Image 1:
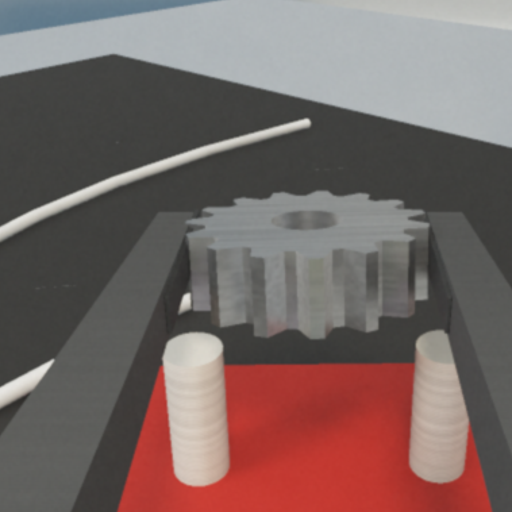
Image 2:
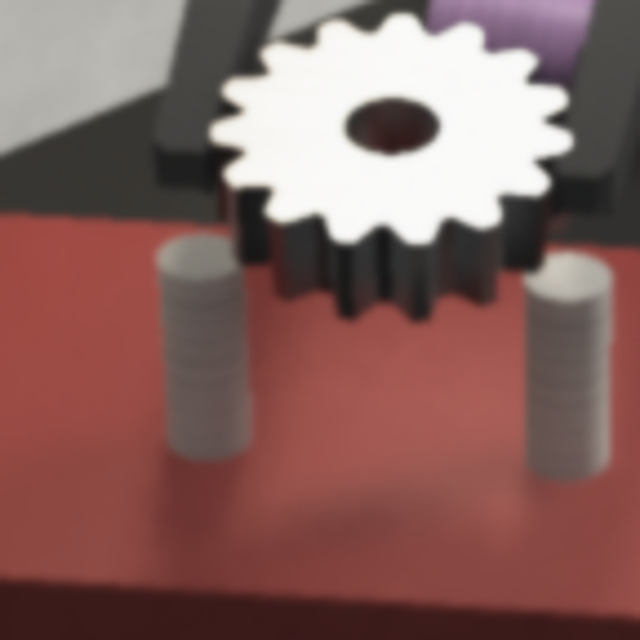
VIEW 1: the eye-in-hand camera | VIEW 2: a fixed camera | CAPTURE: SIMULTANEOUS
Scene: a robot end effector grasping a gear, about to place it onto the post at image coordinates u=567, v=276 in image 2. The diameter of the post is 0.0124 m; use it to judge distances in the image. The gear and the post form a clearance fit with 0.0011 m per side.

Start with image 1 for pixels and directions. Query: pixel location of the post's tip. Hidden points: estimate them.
[192, 349]
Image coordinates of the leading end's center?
[308, 288]
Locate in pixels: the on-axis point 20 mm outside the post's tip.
[185, 264]
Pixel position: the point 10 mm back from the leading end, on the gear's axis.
[307, 242]
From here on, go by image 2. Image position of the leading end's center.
[394, 209]
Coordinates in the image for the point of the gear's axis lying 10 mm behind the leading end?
[392, 153]
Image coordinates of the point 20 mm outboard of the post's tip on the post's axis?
[569, 154]
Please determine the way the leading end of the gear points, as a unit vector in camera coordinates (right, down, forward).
[-0.02, 0.72, 0.70]
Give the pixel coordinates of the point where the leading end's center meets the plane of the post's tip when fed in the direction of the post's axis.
[395, 281]
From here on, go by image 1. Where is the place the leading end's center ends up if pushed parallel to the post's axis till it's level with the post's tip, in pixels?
[309, 337]
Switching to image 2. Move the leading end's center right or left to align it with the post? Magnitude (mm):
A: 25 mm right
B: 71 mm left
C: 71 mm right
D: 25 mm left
A
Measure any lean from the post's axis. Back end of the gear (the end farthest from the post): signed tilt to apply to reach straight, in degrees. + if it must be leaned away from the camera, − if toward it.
9°
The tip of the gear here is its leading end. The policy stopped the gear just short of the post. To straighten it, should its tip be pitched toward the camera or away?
Its tip should be pitched toward the camera.
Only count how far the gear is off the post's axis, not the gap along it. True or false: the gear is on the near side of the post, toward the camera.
True
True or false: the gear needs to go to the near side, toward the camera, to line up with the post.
False
